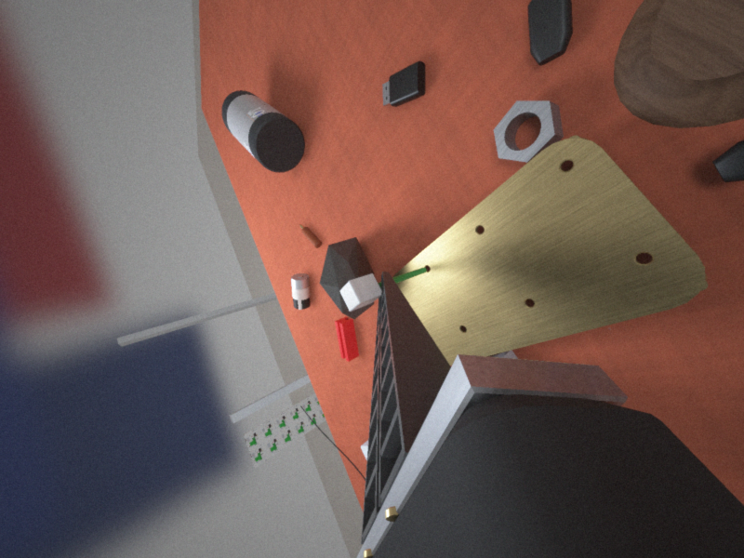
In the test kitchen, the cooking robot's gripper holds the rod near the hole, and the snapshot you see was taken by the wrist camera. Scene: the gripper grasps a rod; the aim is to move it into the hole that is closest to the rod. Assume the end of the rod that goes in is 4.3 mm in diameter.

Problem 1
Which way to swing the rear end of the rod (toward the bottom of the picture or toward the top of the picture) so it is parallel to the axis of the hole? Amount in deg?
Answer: 0°
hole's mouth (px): [427, 268]
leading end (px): [424, 270]
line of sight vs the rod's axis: 41°
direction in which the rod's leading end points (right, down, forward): [0.76, -0.24, 0.60]
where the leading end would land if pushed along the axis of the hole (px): [427, 268]
